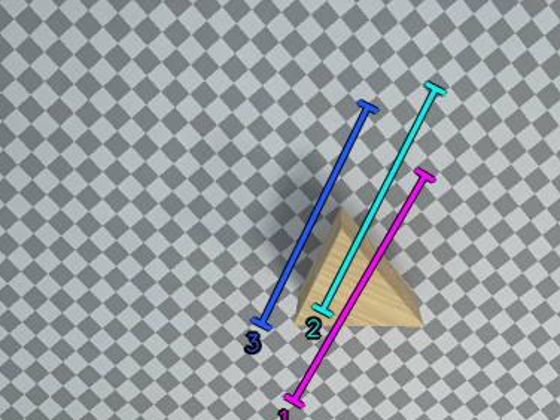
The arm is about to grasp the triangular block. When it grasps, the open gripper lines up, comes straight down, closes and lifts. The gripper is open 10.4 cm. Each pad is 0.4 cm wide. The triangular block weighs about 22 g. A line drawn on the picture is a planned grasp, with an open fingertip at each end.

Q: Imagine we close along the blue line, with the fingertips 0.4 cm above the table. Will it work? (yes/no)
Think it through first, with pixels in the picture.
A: Open fingertips: [261, 324] and [367, 106]
Way in: clear.
Between the pads: nothing. They close 0.7 cm to the side of it.
Answer: no
